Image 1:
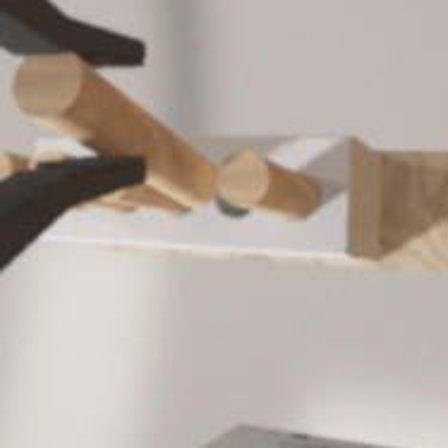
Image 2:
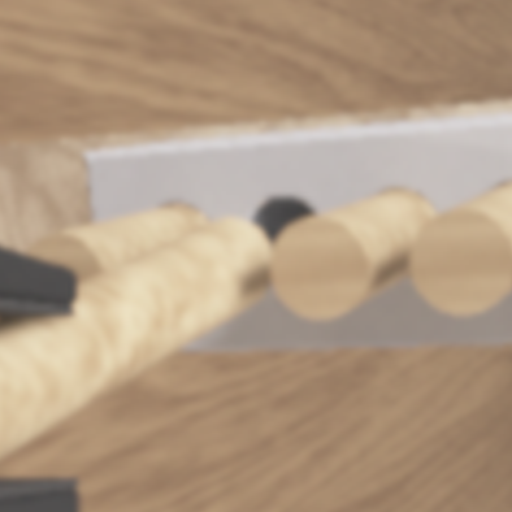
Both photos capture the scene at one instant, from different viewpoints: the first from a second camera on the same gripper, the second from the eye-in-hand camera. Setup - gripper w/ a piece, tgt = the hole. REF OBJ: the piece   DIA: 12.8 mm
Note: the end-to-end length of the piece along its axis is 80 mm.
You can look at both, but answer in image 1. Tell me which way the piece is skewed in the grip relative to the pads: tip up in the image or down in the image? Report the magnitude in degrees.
Down, 17.1°
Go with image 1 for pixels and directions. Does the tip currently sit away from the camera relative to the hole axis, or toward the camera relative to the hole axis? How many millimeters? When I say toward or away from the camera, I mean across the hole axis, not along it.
Away, 0.8 mm
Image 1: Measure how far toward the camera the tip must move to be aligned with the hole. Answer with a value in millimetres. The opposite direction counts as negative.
+0.8
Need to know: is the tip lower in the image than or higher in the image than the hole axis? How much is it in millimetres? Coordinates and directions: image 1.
Higher, 0.3 mm
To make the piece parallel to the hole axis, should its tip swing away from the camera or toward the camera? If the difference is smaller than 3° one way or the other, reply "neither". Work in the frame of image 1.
Toward
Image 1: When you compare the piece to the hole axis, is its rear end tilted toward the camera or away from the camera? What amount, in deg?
Toward, 4.0°
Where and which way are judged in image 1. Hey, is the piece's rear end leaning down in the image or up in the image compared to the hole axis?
Up
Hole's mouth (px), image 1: (236, 195)
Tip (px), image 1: (197, 182)
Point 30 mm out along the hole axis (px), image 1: (193, 182)
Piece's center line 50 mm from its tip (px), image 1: (119, 130)
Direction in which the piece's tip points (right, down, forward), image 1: [0.30, 0.27, 0.92]
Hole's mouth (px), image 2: (284, 239)
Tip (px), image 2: (232, 263)
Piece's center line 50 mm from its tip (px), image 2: (43, 364)
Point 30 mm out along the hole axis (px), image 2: (217, 263)
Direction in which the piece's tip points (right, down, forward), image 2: [0.44, -0.32, 0.84]
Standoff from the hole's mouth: 25.9 mm
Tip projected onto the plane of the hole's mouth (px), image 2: (288, 242)
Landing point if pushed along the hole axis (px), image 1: (234, 193)
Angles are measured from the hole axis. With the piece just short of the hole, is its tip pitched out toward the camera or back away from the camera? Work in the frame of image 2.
Out toward the camera
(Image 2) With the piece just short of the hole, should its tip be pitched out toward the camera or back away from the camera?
Back away from the camera
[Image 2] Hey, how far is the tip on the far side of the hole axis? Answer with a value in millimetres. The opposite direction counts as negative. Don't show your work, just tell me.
-0.5
